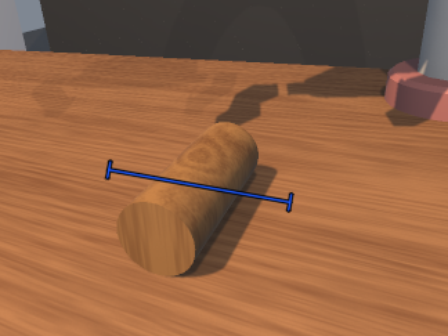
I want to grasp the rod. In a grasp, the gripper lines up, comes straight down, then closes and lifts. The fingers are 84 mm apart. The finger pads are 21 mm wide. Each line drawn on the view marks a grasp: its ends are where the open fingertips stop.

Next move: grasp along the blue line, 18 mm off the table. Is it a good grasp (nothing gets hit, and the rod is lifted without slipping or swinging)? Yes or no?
Yes
